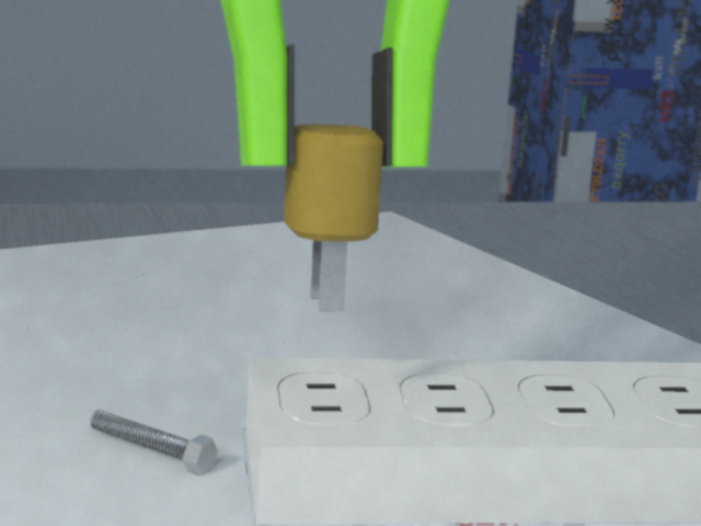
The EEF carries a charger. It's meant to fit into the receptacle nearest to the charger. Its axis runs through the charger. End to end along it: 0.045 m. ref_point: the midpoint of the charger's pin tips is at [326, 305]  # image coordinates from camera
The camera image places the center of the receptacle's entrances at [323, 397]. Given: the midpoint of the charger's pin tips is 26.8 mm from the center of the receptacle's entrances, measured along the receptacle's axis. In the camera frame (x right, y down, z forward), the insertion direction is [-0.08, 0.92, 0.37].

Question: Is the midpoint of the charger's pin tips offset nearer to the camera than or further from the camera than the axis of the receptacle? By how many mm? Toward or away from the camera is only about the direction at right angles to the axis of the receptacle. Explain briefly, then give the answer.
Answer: Tip at [326, 305], receptacle at [323, 397]
Gap along the axis ≈ 26.8 mm
Pushed straight in, it lands at [319, 397]
Its miss has a component of 0.5 px nearer to the camera
Scale that way ≈ 1.76 px/mm
Offset = 0.5 / 1.76 = 0.3 mm
Answer: nearer, 0.3 mm
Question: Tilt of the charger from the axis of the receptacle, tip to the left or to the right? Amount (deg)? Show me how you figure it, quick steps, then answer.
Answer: Tip at [326, 305]
30 mm back along its center line: [332, 189]
If it were straight, that would be at [334, 194]
The difference has a component of 3.1 px to the left
At about 3.99 px/mm, that's 3.1 / 3.99 = 0.8 mm
Its rear end leans asin(0.8 / 30) = 2° that way, so its tip points to the right
Answer: right, 2 degrees
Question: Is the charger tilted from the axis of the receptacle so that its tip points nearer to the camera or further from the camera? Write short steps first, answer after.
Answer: Tip at [326, 305]
30 mm back along its center line: [332, 189]
If it were straight, that would be at [334, 194]
The difference has a component of 6.6 px further from the camera
At about 1.3 px/mm, that's 6.6 / 1.3 = 5.1 mm
Its rear end leans asin(5.1 / 30) = 10° that way, so its tip points nearer to the camera
Answer: nearer
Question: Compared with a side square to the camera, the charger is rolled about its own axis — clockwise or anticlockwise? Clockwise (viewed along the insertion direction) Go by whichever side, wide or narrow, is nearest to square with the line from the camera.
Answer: anticlockwise
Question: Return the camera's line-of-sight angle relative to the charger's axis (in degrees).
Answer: 76 degrees
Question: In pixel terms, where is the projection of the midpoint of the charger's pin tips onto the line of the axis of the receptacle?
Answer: [330, 304]
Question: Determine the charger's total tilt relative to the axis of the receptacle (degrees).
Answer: 10 degrees
